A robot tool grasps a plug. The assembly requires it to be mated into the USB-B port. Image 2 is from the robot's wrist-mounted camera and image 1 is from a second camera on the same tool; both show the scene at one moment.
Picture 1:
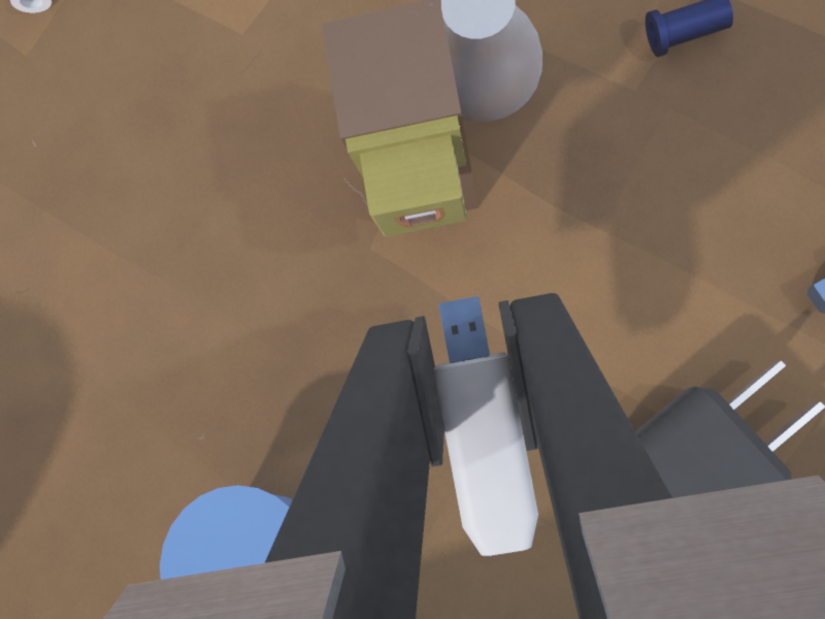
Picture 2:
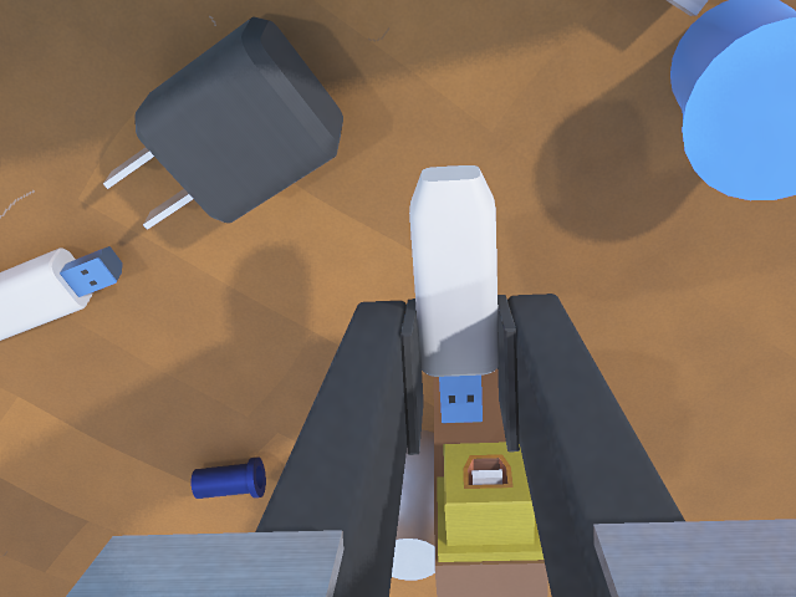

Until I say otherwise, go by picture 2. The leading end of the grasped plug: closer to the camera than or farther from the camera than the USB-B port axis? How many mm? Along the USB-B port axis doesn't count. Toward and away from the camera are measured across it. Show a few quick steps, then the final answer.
Picture 2: leading end at (461, 412), USB-B port at (487, 471)
Picture 1: leading end at (459, 299), USB-B port at (420, 218)
Let g be the gap along the axis, d the offset away from picture 2's camera, and s the offset to the right in picture 2
s ≈ -4.8 mm
In picture 2 it looks 11.5 mm out along the axis: 0.68 g + 0.73 d + 0.01 s = 11.5
In picture 1 it looks 17.3 mm out along the axis: 0.96 g + 0.28 d + 0.01 s = 17.3
Solving: g = 18.5 mm, d = -1.4 mm
=> 1.4 mm closer

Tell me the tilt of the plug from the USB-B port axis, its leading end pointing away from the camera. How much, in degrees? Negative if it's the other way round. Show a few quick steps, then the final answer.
Leading end at (461, 412)
30 mm back along its center line: (455, 276)
If it were straight, that would be at (456, 289)
The difference has a component of 13.7 px farther from the camera
At about 3.1 px/mm, that's 13.7 / 3.1 = 4.4 mm
Its tail end leans asin(4.4 / 30) = 8° that way, so its leading end points closer to the camera
=> -8
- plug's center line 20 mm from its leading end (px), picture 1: (477, 398)
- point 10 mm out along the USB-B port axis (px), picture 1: (429, 265)
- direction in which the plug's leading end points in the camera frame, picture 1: [-0.18, -0.98, 0.03]
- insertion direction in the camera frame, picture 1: [-0.16, -0.97, 0.18]
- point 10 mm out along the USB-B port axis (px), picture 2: (486, 437)
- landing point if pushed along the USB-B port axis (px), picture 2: (464, 477)
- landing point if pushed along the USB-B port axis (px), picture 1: (443, 212)

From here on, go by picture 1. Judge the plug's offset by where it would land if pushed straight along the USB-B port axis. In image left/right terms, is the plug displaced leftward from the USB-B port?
No

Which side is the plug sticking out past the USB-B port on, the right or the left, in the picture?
right
